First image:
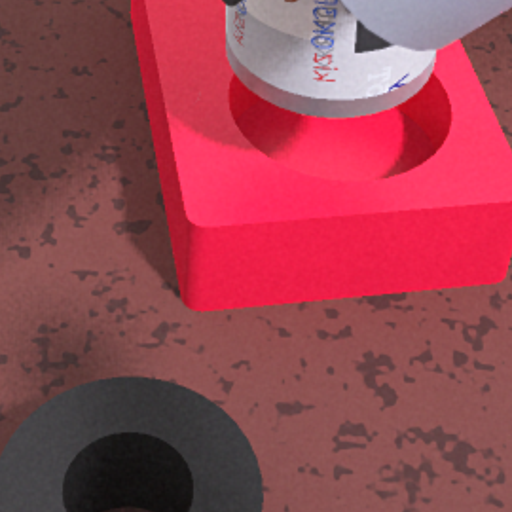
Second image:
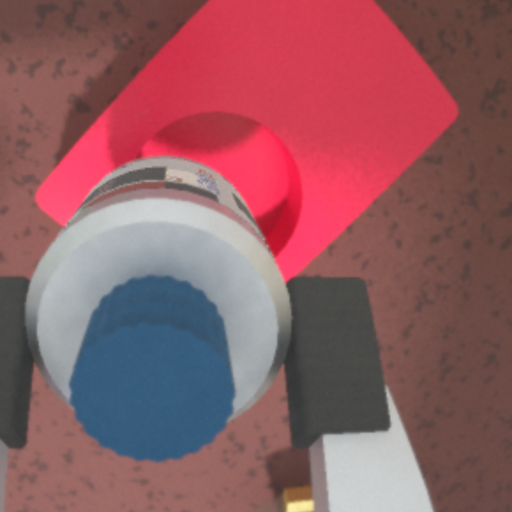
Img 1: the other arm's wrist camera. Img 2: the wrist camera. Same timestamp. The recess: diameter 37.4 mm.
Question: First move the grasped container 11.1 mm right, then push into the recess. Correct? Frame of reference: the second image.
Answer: No. Tilt the grasped container's rear end 2.1 deg away from the camera, pivoting on its leading end. Then make that move, and guide it straight in.
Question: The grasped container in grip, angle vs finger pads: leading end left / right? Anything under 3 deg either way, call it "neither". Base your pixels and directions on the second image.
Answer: neither
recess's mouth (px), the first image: (340,101)
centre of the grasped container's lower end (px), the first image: (329,55)
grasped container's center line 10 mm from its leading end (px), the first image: (333,4)
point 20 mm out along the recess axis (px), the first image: (353,6)
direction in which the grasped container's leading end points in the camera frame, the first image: [-0.02, 0.79, 0.61]
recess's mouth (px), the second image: (215,200)
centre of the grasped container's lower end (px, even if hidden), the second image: (164,242)
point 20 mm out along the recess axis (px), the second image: (226,229)
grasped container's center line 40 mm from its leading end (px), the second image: (155,353)
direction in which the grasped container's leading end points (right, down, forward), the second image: [0.03, -0.43, 0.90]
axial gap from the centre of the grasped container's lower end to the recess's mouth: 18.2 mm
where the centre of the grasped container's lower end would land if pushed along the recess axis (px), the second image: (163,214)
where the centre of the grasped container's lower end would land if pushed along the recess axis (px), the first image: (318,142)
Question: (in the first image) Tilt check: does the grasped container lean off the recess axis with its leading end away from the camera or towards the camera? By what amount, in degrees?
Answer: away, 1.0 deg
